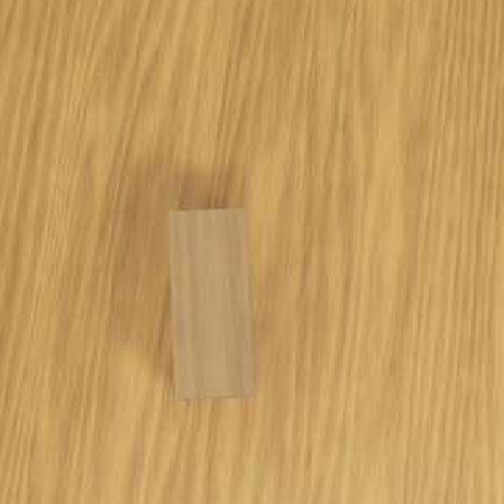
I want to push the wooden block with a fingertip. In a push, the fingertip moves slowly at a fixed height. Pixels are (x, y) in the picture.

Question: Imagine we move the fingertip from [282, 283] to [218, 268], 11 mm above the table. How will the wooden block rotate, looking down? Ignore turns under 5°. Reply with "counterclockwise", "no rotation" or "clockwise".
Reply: counterclockwise
